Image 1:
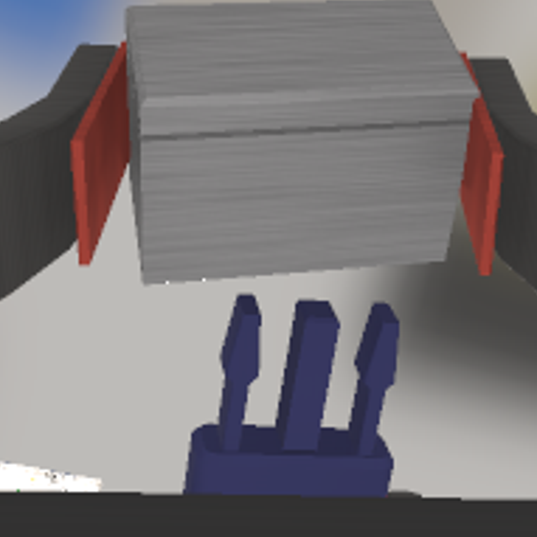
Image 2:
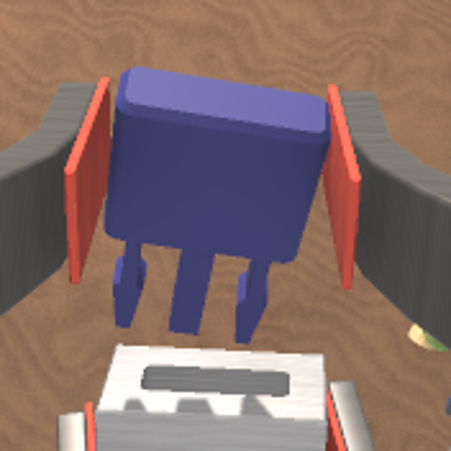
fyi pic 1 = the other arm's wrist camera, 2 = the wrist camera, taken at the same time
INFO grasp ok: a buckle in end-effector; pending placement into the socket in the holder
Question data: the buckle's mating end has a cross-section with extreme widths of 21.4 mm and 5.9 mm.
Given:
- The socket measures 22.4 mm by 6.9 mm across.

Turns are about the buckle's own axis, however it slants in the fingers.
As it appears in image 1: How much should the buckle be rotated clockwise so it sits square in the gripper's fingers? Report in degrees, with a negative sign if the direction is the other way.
2

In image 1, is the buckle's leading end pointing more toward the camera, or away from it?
toward

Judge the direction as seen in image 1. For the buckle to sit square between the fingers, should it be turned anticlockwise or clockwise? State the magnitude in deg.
clockwise, 2°
